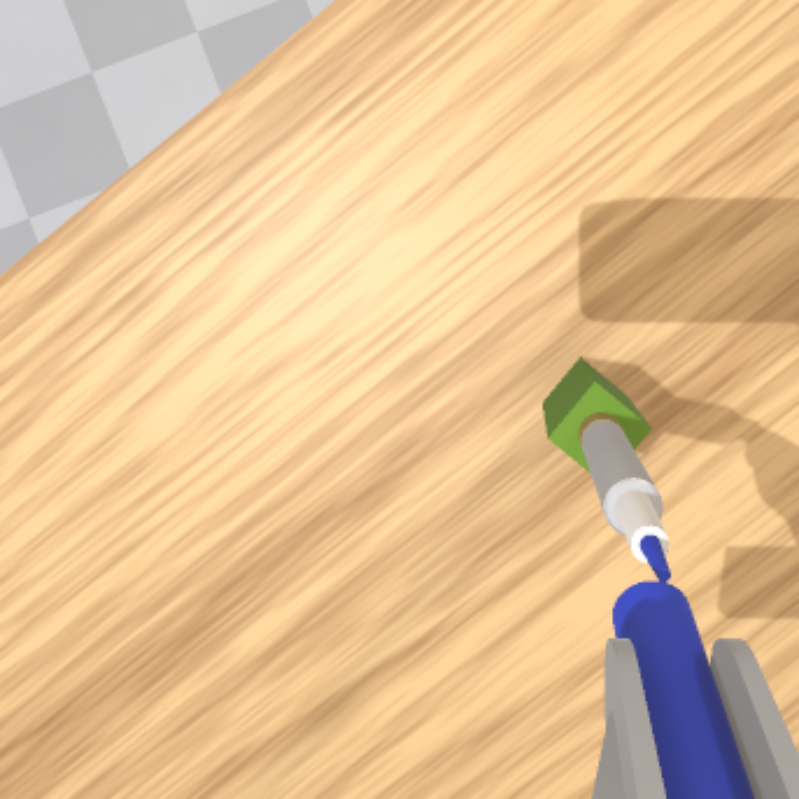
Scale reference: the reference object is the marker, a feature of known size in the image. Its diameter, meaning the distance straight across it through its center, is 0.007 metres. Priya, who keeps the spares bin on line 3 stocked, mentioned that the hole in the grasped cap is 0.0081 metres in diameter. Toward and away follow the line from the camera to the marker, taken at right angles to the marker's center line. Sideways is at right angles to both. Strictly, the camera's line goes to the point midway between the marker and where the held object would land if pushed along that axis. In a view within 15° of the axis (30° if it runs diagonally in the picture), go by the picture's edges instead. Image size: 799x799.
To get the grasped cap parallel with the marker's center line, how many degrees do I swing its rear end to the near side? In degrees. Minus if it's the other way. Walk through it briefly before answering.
Leading end at [650, 612]
20 mm back along its center line: [683, 738]
If it were straight, that would be at [684, 705]
The difference has a component of 33.0 px to the far side
At about 8.53 px/mm, that's 33.0 / 8.53 = 3.9 mm
Its rear end leans asin(3.9 / 20) = 11° that way, so its leading end points to the near side
Final answer: +11

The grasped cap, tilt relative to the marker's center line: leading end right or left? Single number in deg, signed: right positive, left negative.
+5

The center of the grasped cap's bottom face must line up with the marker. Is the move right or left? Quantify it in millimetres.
Right, 3.8 mm

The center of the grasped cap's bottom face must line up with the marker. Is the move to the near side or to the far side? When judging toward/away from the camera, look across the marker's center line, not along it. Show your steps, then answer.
Leading end at [650, 612], marker at [663, 575]
Gap along the axis ≈ 2.6 mm
Pushed straight on, it lands at [647, 603]
Its miss has a component of 20.3 px to the far side
Scale that way ≈ 6.67 px/mm
Offset = 20.3 / 6.67 = 3.0 mm
Final answer: Near side

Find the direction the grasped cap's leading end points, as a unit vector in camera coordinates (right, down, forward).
[0.00, -0.24, 0.97]

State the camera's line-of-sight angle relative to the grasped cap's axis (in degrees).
41°

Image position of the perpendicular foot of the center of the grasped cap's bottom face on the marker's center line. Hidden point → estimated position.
[667, 583]
